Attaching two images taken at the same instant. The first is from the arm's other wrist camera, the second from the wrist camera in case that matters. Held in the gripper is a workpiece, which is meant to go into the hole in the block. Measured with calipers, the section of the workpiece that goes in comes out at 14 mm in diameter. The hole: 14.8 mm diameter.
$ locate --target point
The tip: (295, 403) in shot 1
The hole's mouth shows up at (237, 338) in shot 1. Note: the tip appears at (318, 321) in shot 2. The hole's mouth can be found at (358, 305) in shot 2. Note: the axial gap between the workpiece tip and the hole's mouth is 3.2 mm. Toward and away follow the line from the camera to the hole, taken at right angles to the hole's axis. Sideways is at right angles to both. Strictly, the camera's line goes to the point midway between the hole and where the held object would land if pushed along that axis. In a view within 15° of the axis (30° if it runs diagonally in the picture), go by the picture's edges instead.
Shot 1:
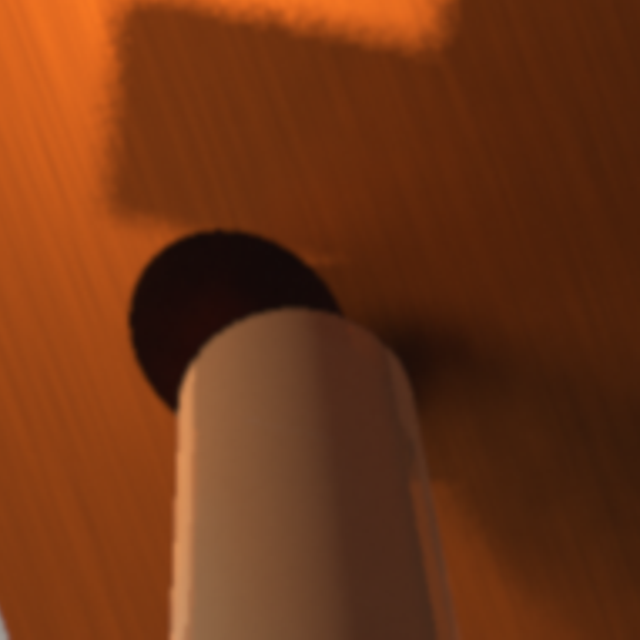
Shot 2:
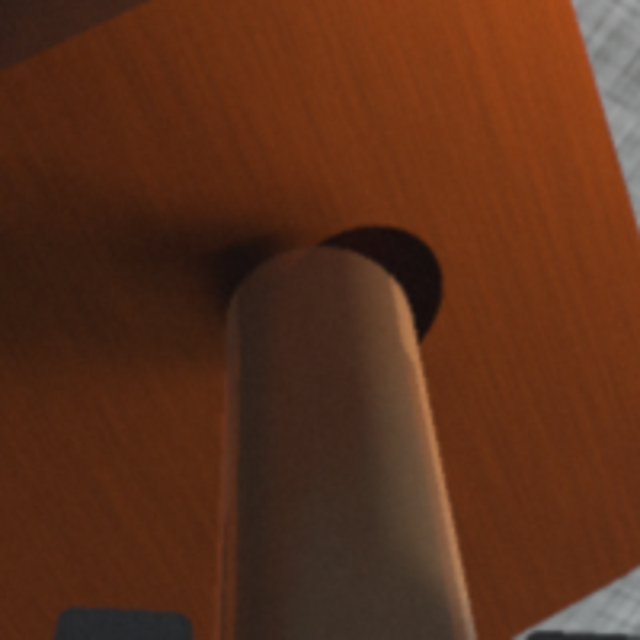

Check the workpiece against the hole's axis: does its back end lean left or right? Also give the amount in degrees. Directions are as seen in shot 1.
right, 17°
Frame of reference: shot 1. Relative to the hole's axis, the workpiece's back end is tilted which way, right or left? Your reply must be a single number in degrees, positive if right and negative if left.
17
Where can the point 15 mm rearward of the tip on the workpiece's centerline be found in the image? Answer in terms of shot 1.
(309, 578)
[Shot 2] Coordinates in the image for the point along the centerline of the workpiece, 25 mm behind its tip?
(338, 580)
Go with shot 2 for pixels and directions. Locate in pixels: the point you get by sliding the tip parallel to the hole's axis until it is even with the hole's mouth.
(304, 295)
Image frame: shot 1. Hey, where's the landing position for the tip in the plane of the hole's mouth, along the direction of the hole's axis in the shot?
(307, 377)
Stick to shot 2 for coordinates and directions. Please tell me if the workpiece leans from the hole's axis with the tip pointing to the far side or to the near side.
far side
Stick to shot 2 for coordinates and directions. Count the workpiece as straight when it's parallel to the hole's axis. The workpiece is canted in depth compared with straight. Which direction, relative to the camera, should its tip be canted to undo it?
Toward the camera
